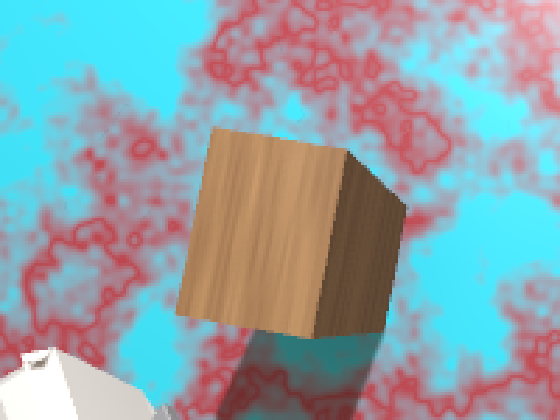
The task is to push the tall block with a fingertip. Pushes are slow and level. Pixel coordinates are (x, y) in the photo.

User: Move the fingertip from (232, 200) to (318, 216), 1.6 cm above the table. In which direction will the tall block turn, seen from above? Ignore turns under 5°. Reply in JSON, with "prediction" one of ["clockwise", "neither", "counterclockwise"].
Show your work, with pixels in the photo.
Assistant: In the photo, it goes mostly right.
The center of mass is at (315, 249). Projected to the push's height, it's at (342, 258).
The push's line passes above the center of mass.
Pushing right, above the center of mass, turns it clockwise.
Answer: {"prediction": "clockwise"}
